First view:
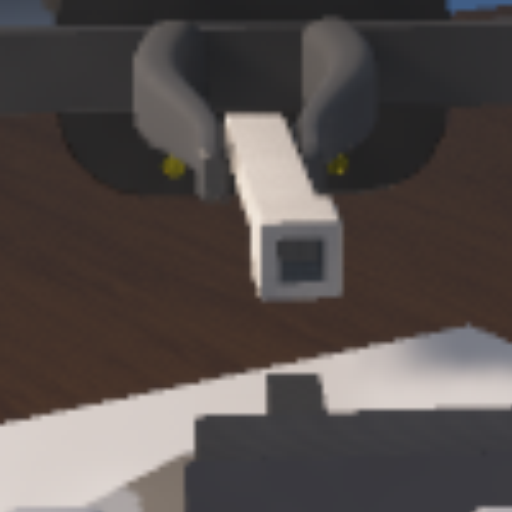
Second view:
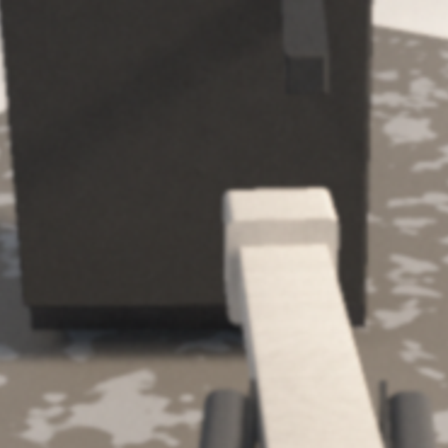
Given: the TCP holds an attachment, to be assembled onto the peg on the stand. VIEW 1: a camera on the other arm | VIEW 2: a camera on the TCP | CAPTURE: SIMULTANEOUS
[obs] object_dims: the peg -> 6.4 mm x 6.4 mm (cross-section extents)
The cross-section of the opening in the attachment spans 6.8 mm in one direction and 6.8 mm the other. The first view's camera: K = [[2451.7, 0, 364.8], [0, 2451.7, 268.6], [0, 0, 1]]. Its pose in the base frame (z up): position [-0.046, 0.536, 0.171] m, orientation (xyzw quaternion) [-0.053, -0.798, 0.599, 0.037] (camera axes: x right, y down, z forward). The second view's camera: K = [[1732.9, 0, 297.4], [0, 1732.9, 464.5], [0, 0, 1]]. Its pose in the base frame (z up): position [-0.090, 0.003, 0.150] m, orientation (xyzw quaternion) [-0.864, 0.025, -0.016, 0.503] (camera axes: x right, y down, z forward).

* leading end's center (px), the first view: (301, 260)
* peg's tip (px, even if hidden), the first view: (292, 397)
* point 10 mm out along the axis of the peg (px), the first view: (288, 371)
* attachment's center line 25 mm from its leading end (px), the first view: (281, 207)
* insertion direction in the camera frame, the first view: [0.09, 0.28, -0.96]
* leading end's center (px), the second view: (276, 239)
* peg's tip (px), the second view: (306, 74)
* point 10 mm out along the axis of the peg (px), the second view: (308, 94)
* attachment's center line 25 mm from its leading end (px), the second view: (291, 316)
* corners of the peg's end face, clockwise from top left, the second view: (289, 56), (324, 56), (324, 91), (289, 91)
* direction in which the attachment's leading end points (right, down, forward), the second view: [-0.08, -0.44, 0.90]
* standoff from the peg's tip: 62.8 mm
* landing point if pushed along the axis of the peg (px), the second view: (274, 79)
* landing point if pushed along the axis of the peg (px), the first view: (333, 402)

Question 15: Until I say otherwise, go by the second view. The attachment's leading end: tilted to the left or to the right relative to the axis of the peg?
left

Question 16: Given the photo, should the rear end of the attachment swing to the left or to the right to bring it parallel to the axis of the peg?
left

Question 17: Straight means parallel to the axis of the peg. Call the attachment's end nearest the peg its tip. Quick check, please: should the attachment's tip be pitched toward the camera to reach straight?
Yes

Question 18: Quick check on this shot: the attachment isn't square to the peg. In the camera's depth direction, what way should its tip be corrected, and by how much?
Toward the camera, 3°

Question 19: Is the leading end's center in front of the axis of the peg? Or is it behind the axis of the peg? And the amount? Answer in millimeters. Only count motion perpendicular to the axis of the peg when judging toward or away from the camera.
behind, 0.6 mm

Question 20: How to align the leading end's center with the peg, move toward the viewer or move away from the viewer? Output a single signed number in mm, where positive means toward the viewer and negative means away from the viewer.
0.6

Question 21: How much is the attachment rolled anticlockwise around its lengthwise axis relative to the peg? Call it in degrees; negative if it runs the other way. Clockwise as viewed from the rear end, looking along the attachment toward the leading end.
0

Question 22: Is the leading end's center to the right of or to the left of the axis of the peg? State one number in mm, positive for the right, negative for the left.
-4.9

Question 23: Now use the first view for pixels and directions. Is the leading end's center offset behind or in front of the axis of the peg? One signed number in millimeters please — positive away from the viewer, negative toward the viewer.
1.6

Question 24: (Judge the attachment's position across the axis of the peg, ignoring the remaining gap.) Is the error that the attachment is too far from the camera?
Yes
